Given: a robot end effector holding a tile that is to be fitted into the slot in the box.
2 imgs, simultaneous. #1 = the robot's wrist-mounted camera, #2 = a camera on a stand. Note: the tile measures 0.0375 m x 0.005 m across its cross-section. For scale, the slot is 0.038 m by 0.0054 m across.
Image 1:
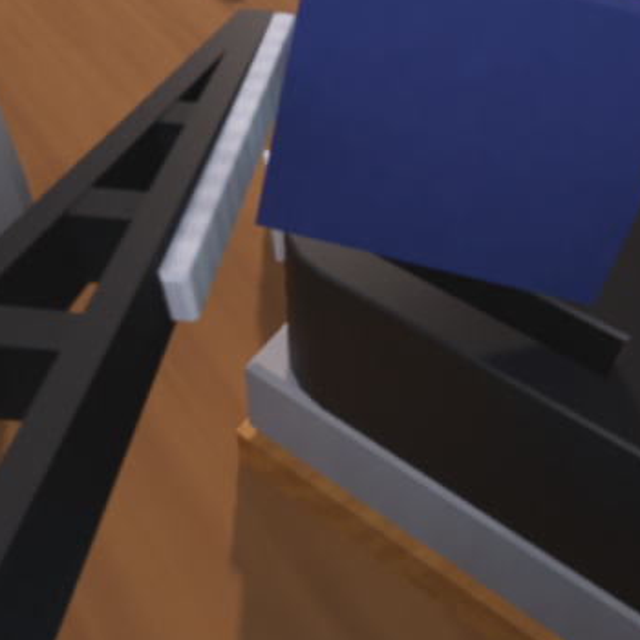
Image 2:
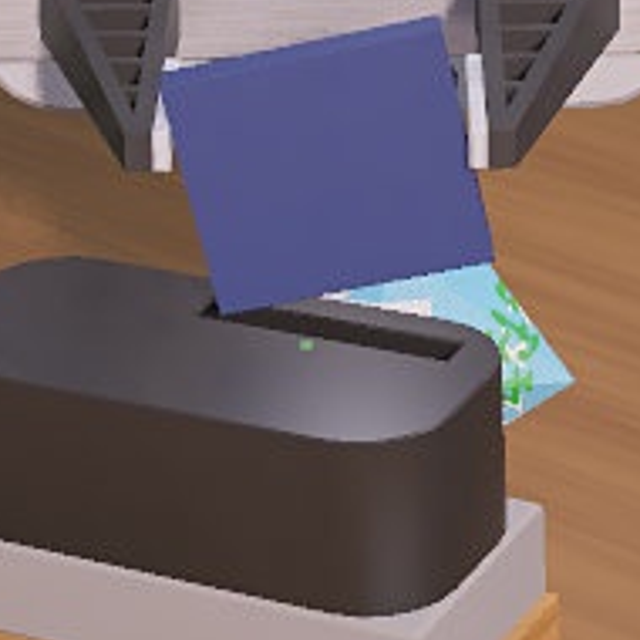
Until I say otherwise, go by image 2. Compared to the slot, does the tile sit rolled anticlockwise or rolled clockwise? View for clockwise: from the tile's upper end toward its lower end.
Anticlockwise

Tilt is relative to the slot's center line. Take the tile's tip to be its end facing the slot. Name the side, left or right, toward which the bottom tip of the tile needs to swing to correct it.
left

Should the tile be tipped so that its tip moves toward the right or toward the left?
Its tip should move toward the left.

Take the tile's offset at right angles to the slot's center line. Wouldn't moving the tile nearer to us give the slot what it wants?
Yes

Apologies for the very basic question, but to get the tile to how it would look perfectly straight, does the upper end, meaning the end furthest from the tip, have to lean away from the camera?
Yes

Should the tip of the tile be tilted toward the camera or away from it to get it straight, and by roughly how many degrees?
Toward the camera, 4°

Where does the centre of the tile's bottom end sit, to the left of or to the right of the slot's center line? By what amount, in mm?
Right, 4 mm

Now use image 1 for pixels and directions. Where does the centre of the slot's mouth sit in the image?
[463, 276]

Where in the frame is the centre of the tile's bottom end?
[427, 250]

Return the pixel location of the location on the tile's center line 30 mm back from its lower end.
[505, 20]

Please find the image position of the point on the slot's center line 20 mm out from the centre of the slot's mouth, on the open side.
[480, 144]

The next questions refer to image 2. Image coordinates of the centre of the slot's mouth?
[327, 328]

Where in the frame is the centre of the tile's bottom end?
[357, 280]

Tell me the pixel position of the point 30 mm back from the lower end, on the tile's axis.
[307, 86]

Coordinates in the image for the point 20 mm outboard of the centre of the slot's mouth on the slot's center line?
[319, 193]

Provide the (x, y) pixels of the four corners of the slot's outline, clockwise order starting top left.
[194, 314], [213, 298], [463, 342], [446, 359]

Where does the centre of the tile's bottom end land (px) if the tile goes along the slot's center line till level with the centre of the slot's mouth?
[359, 320]

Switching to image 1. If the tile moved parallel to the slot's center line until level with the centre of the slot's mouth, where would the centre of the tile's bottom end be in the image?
[424, 287]
